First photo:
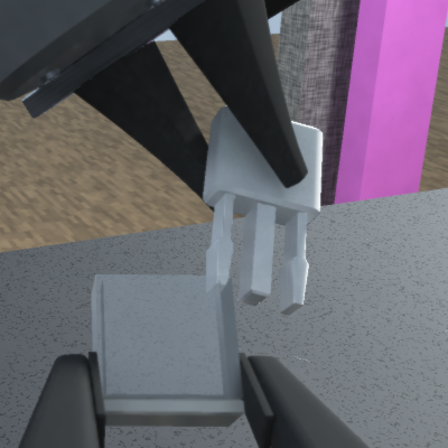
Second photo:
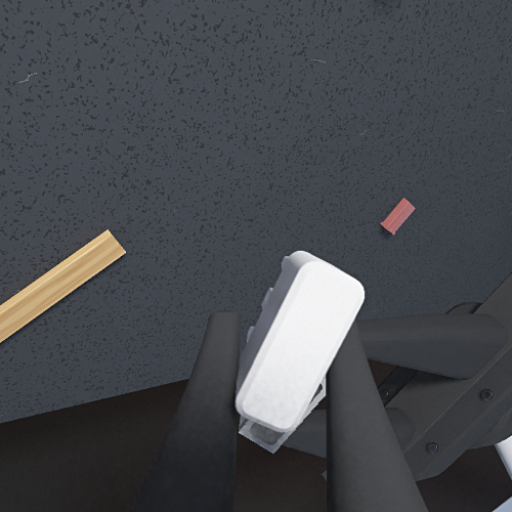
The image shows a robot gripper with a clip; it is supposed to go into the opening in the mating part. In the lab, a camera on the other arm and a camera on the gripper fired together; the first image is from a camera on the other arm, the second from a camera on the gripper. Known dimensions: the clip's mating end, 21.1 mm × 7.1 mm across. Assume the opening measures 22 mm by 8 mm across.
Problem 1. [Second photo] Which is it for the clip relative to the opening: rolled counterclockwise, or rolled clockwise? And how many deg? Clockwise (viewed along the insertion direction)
counterclockwise, 10°
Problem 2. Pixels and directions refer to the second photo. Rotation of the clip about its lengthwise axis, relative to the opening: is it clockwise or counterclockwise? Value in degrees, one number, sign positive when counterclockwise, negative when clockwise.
10
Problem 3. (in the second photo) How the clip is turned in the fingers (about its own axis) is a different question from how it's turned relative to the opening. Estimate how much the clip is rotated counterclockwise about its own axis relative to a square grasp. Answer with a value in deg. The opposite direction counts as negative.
-26
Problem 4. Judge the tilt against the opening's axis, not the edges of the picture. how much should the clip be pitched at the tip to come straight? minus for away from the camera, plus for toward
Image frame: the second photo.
+10°
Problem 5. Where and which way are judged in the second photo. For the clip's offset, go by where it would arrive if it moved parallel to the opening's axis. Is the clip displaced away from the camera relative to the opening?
No
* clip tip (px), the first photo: [253, 299]
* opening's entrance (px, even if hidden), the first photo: [159, 285]
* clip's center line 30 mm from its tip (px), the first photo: [262, 177]
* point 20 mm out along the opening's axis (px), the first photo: [153, 190]
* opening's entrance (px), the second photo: [285, 409]
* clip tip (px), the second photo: [280, 302]
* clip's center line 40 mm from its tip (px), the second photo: [296, 344]
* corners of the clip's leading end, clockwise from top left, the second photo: [284, 255], [313, 270], [275, 346], [247, 333]
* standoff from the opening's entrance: 3.5 mm
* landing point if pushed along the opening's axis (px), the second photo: [280, 297]
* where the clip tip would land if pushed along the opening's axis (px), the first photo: [255, 315]
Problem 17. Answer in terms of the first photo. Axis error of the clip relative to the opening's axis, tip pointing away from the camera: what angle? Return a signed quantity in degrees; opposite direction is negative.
-5
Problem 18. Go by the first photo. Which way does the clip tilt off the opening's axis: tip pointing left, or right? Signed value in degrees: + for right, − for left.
-10
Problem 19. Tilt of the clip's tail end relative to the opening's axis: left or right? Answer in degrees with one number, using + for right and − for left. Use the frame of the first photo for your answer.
10
